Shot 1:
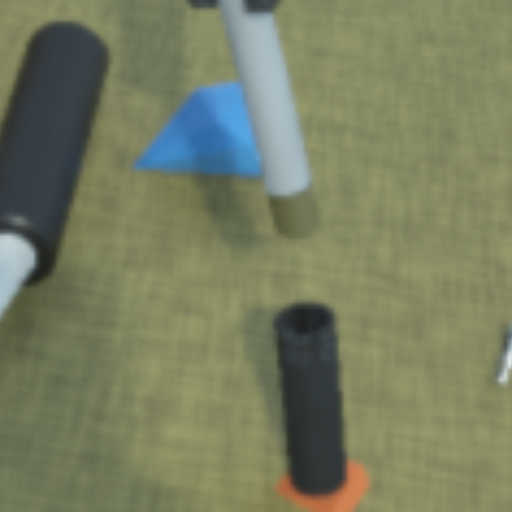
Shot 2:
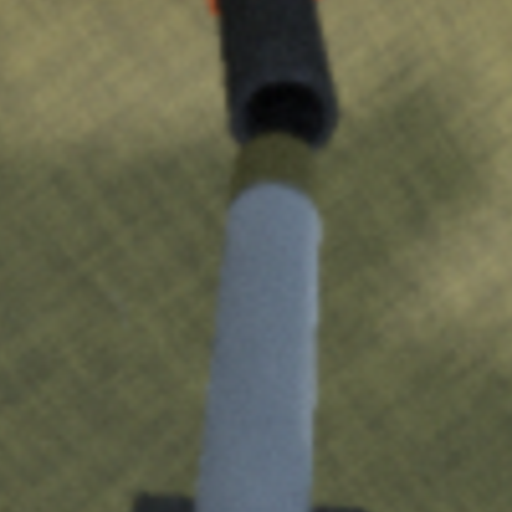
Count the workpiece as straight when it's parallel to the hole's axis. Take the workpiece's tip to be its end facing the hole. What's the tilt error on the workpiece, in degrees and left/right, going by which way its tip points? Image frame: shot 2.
6° right
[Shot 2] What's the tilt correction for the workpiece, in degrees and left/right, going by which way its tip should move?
6° left
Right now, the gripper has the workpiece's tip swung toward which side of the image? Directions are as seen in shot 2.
Right
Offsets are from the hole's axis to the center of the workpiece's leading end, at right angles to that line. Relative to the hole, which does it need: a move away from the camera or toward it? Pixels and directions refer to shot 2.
away
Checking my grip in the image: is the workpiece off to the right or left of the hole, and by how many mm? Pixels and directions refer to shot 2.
Left, 1.4 mm
